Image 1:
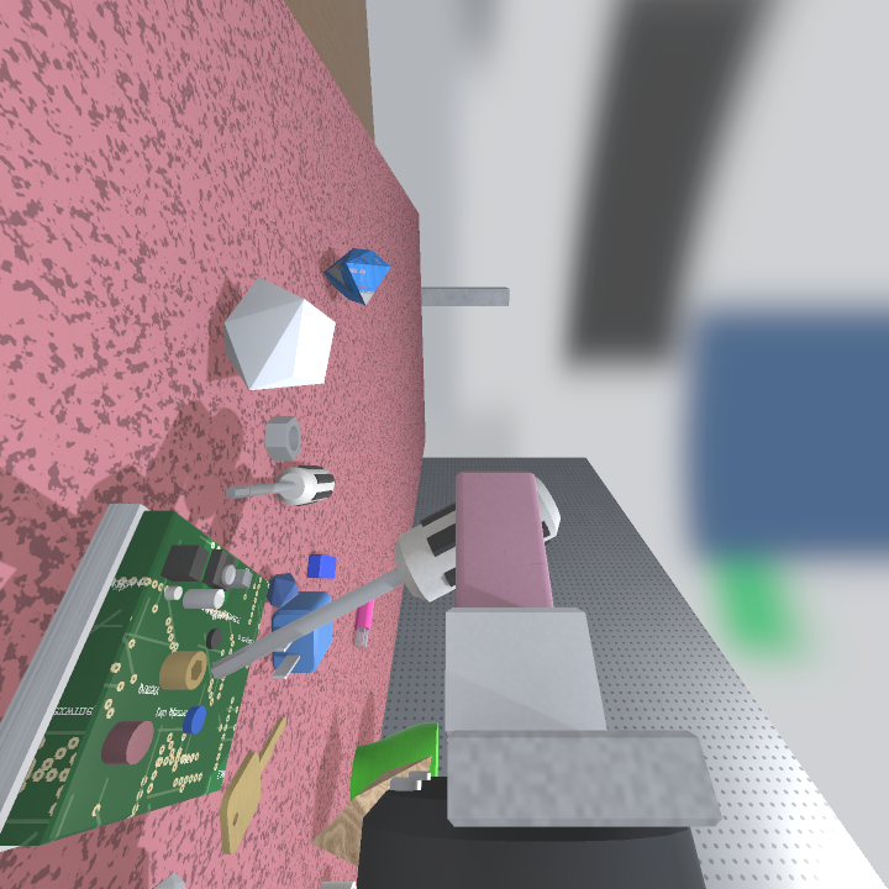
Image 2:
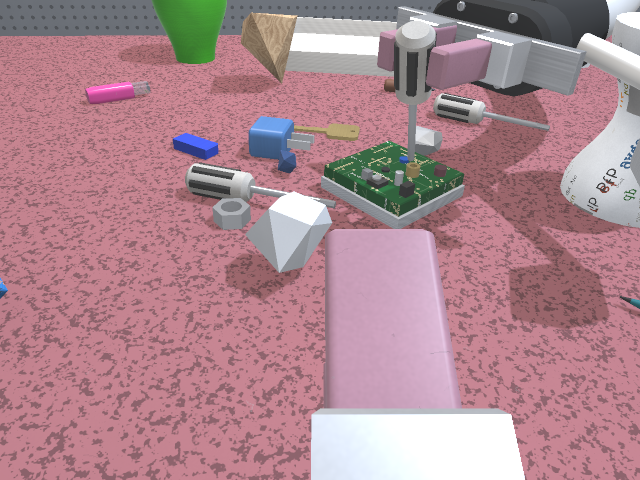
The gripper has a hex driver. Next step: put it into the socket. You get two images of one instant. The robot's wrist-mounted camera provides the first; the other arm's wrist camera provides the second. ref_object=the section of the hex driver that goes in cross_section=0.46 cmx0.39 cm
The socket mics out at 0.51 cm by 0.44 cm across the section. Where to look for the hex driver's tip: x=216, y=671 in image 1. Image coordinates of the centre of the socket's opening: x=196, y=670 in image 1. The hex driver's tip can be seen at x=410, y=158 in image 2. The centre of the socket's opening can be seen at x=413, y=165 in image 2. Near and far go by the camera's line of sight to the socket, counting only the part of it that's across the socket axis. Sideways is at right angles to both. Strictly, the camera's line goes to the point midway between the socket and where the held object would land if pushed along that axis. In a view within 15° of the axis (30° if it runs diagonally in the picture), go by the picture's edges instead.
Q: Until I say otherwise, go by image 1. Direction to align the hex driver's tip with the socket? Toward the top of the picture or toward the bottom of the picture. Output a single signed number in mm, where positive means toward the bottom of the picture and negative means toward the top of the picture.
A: -0.3
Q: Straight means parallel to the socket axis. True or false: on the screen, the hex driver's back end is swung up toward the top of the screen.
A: True
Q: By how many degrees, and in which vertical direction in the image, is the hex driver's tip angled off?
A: 25° down
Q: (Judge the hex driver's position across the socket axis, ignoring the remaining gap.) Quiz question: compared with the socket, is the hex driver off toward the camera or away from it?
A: Away from it
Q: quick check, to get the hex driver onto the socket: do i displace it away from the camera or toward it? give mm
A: toward the camera, 2.8 mm
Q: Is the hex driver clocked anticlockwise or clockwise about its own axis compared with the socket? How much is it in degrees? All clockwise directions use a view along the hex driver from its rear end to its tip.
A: Hard to tell from this view: probably between 12° clockwise and 17° anticlockwise. I'd look again from closer, or from another side.
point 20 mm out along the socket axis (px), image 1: x=275, y=670
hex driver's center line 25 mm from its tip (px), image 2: x=411, y=132
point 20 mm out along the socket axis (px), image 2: x=418, y=136
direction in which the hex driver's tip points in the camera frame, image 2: [0.13, 0.49, 0.86]
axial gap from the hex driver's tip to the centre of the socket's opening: 3.6 mm
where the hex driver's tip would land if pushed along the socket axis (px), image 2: x=410, y=164
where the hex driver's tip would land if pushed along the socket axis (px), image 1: x=202, y=671
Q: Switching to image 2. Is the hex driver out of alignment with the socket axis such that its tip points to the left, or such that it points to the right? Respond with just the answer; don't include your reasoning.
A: right
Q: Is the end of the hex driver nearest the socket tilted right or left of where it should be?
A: right
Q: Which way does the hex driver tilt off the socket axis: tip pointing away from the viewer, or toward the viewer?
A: away
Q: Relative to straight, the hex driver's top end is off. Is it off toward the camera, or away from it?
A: toward
